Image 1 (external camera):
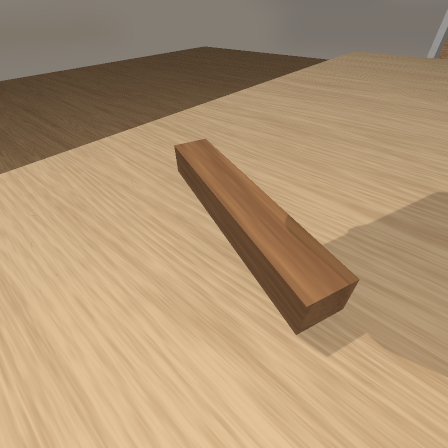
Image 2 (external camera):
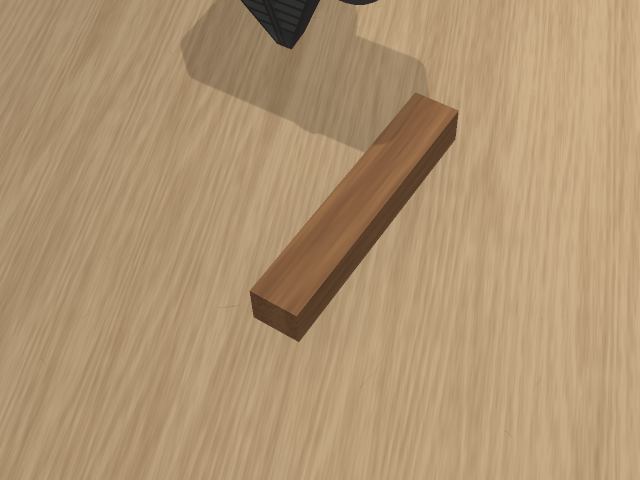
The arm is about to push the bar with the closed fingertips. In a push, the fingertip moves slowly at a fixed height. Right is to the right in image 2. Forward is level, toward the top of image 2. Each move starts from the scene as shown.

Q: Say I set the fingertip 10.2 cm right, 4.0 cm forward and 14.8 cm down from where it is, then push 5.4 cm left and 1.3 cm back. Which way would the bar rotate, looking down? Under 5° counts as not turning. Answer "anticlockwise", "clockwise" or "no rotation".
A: anticlockwise

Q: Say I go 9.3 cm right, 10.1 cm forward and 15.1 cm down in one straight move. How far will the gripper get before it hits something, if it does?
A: About 17.8 cm

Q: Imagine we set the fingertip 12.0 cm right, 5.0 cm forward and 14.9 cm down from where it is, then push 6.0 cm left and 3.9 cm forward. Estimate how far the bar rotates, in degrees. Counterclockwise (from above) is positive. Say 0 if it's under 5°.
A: 24

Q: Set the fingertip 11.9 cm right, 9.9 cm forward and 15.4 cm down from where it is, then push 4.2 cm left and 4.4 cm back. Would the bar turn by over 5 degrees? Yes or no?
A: No

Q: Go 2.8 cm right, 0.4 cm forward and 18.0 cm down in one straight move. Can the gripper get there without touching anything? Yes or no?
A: No

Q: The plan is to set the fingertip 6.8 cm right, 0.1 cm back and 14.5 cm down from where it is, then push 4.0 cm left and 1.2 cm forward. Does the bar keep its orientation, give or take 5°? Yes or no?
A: Yes

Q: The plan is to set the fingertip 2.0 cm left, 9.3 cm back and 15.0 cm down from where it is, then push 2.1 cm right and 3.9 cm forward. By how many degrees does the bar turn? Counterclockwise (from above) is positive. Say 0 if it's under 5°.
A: 0

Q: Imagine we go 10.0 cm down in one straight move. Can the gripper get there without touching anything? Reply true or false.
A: true

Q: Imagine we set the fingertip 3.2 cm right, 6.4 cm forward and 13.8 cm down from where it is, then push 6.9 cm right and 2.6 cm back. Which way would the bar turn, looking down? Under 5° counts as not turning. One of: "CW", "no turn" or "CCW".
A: CW

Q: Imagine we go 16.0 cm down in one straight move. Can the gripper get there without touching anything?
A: No
